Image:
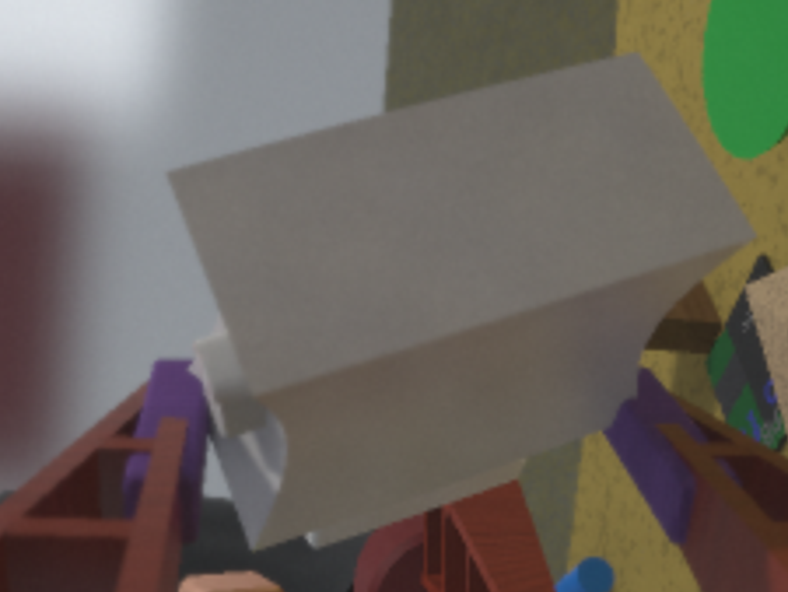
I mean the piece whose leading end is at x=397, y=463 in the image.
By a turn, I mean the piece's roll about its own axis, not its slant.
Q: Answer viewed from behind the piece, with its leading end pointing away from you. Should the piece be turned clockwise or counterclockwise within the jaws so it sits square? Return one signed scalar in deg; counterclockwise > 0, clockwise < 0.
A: -20.3
